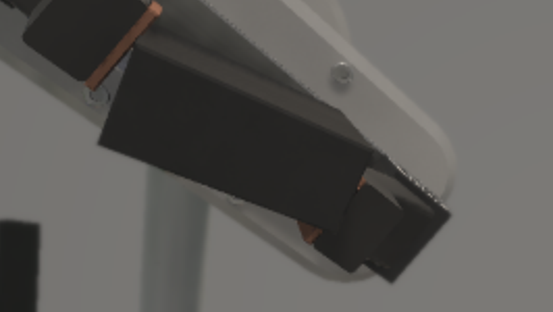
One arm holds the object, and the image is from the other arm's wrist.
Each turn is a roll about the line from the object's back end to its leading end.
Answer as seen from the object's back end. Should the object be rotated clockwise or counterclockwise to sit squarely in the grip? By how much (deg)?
counterclockwise, 16.3°
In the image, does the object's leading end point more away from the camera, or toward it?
toward
